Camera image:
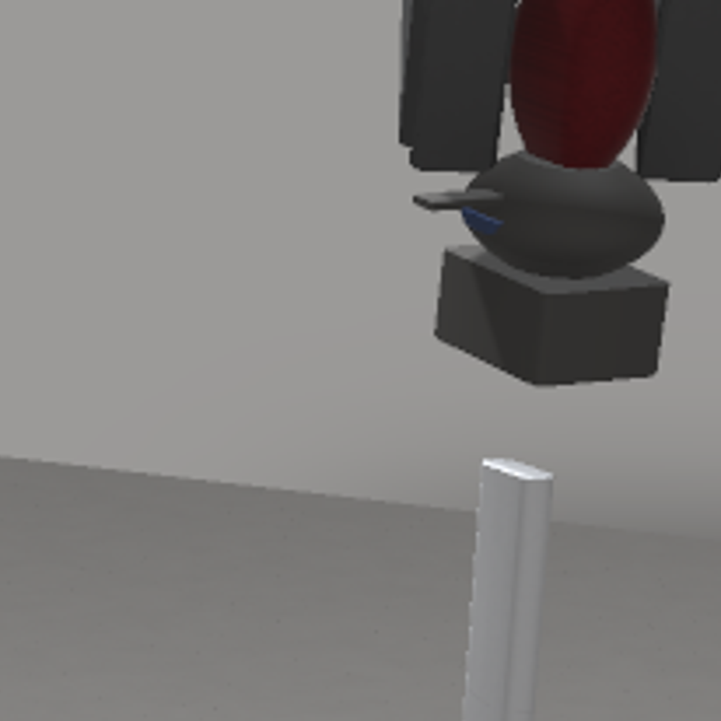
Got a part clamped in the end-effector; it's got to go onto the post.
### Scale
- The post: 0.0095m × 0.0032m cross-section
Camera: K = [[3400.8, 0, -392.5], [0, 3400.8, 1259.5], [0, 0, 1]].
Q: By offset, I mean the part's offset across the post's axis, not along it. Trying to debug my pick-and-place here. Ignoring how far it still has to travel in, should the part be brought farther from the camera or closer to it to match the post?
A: Closer

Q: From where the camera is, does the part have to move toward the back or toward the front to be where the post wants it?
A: front

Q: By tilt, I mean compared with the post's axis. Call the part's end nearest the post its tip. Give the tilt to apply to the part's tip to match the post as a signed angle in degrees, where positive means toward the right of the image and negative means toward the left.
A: +3°

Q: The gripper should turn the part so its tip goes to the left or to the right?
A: So the tip goes to the right.

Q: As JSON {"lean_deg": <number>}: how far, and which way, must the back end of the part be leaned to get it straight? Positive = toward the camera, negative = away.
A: {"lean_deg": -4}

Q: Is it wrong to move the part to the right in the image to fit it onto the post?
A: Yes

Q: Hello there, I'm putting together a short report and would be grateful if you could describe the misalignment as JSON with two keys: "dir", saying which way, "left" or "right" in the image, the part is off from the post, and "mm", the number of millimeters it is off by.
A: {"dir": "right", "mm": 1.5}

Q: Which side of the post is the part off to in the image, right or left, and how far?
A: Right, 1.5 mm
